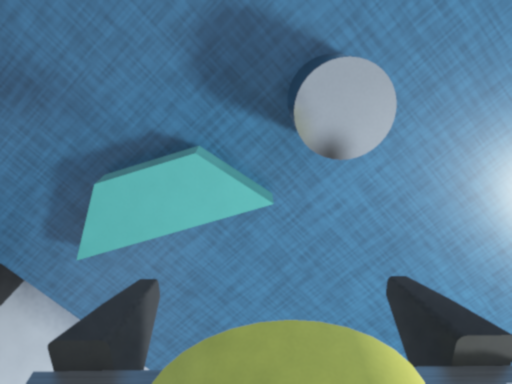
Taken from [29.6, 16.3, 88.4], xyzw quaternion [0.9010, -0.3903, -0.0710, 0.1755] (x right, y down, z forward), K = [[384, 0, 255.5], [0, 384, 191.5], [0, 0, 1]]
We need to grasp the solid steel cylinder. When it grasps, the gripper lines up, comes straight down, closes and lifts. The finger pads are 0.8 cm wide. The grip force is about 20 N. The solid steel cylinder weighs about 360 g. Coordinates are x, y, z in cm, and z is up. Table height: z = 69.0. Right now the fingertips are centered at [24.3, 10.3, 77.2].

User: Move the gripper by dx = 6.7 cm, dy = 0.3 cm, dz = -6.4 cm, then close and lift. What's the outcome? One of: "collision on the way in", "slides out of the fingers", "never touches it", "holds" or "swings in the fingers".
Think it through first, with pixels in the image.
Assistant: Open fingertips: [277, 107] and [452, 106]
Their height above the table: 1.9 cm
Way in: clear.
The fingers overlap it by 1.4 cm from their tips.
Width at the pads: 4.2 cm
Once gripped, the pads press on it head-on.
Weight: about 360 g
Center of mass: [337, 104], 0.1 cm horizontally from the middle of where it's gripped
The pads can hold that.
Answer: holds

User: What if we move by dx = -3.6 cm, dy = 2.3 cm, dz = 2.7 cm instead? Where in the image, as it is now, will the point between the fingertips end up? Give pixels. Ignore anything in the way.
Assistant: [134, 375]

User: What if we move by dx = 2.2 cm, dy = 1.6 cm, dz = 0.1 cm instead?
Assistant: [286, 217]

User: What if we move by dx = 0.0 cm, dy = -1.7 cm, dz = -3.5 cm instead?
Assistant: [296, 260]

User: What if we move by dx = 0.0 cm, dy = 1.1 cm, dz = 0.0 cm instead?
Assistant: [250, 268]
